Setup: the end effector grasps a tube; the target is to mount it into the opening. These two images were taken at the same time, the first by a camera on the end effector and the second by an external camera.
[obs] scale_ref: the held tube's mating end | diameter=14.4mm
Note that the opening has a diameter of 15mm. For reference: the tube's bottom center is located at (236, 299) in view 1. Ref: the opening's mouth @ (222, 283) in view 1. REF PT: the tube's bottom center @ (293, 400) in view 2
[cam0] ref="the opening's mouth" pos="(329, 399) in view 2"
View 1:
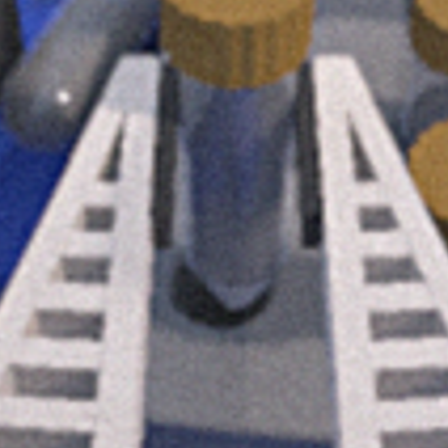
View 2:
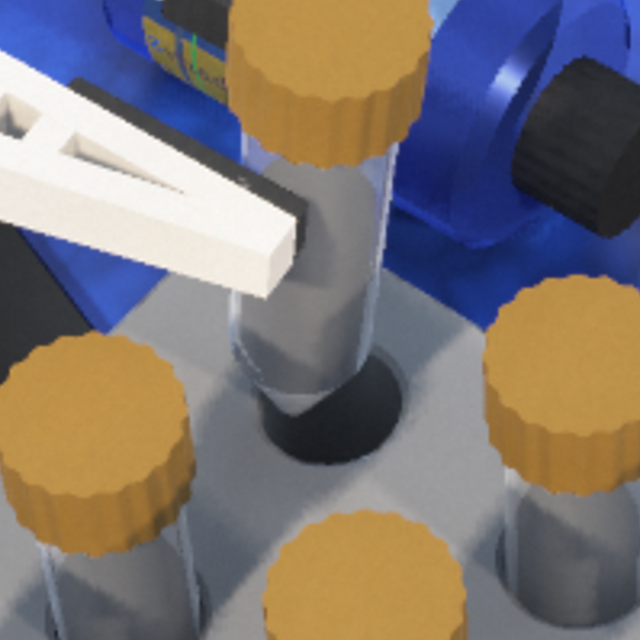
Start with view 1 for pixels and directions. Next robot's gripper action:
Swing the tube's upper end 7° closer to the camera, pivoting on its bottom. Move the tube 2.2 mm left and 3.0 mm farther from the camera. Then push it straight in.
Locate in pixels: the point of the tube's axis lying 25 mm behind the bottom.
(236, 195)
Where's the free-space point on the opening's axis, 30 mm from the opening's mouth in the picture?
(224, 175)
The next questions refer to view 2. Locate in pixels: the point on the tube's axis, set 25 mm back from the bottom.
(306, 267)
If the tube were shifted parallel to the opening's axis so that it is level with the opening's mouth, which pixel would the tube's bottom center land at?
(293, 402)
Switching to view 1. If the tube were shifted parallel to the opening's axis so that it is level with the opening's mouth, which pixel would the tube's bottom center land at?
(236, 300)
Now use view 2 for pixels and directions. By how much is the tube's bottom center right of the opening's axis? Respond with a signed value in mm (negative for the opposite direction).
-3.7
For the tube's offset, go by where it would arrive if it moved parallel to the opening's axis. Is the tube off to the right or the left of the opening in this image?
The left
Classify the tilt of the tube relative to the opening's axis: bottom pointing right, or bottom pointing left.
left
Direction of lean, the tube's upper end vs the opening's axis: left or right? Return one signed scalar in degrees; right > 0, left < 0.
6
